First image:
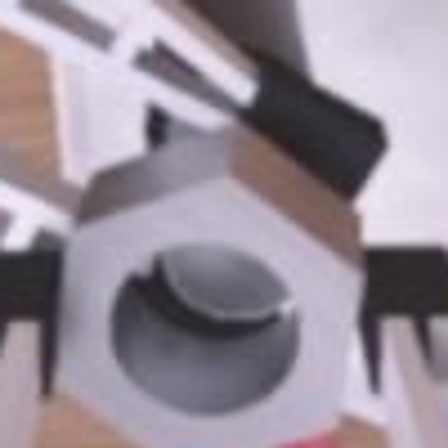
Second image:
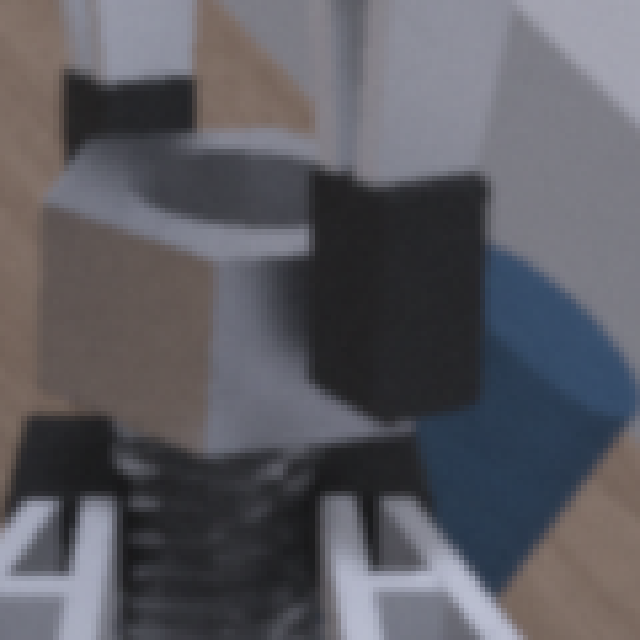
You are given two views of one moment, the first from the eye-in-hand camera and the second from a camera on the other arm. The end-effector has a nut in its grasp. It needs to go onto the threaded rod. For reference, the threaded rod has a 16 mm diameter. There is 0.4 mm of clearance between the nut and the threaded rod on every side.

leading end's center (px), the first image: (217, 261)
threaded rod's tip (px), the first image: (240, 248)
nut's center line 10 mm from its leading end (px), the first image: (208, 311)
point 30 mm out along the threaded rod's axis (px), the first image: (249, 408)
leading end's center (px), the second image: (236, 367)
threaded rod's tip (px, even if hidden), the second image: (219, 395)
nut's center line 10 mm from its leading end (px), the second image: (245, 236)
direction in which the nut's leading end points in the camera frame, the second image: [-0.06, 0.95, 0.32]
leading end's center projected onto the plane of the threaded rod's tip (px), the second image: (236, 405)
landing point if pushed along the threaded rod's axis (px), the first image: (216, 249)
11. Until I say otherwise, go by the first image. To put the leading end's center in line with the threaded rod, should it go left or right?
right
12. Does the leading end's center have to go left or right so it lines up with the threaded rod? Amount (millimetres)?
right, 2.3 mm
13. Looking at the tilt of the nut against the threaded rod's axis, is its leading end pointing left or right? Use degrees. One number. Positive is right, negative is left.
5
